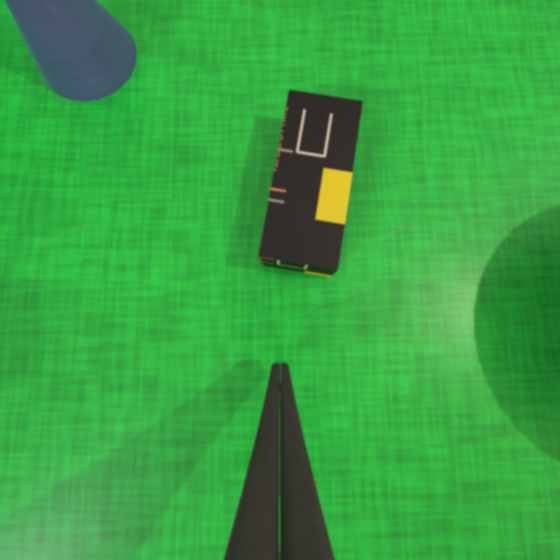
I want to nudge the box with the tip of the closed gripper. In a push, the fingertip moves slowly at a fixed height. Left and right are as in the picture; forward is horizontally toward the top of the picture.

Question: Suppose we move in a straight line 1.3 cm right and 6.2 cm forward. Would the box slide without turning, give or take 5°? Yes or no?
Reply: Yes
